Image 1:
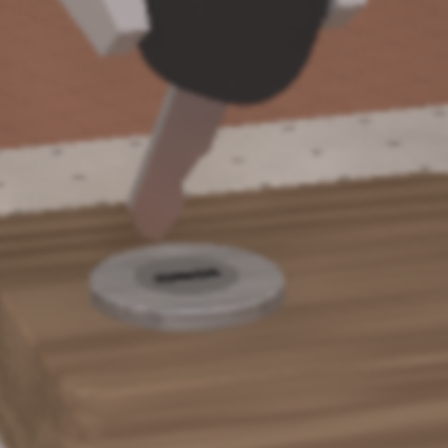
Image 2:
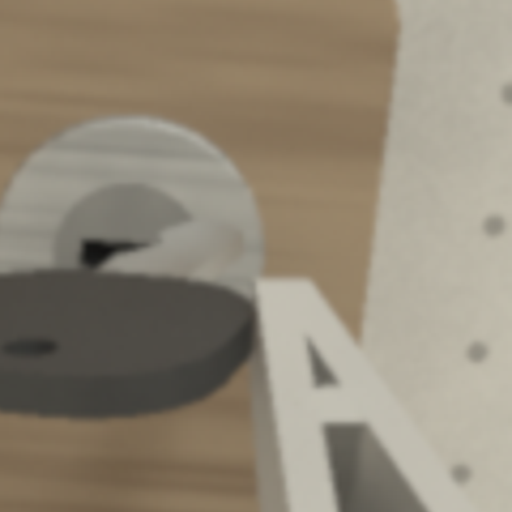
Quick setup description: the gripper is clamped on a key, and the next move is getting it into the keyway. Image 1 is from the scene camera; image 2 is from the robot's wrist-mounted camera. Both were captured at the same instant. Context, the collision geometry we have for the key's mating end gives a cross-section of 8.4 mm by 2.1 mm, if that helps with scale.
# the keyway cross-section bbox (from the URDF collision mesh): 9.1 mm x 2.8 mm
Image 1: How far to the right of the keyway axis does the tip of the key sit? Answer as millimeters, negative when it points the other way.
-5.1

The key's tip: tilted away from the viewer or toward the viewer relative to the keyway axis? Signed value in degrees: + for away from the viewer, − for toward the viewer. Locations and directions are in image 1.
-10

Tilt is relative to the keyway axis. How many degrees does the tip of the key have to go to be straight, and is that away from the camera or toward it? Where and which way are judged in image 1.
10°, away from the camera

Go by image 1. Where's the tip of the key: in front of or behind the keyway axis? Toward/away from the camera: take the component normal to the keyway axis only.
in front

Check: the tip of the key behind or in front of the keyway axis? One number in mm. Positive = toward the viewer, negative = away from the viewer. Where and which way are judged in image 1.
6.5

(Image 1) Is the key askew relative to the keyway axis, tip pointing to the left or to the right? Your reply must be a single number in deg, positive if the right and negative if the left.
-21

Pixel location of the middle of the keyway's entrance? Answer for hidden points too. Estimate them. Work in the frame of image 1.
(186, 276)

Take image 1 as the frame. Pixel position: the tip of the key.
(147, 236)

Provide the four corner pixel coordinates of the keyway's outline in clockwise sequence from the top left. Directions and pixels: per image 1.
(151, 276), (215, 269), (222, 276), (157, 283)

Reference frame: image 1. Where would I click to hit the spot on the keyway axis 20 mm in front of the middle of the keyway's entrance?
(185, 135)

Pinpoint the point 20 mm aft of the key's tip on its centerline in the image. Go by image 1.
(199, 95)

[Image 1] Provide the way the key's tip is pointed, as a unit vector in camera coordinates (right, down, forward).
[-0.34, 0.94, 0.08]

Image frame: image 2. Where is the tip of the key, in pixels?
(209, 231)

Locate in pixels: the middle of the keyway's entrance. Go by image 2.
(127, 256)

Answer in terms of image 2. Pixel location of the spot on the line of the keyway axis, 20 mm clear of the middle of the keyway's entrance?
(137, 313)

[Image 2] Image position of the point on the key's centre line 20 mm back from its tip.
(132, 290)

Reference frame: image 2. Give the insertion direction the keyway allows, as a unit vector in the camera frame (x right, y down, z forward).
[-0.02, -0.27, 0.96]

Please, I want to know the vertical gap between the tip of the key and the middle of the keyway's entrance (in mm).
8.0

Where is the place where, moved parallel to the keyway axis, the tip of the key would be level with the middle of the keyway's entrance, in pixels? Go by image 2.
(202, 212)

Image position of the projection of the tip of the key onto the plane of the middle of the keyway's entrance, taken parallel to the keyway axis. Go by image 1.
(148, 293)

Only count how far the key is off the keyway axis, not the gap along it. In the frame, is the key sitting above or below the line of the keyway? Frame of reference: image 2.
Above

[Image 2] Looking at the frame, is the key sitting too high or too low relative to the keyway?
Too high
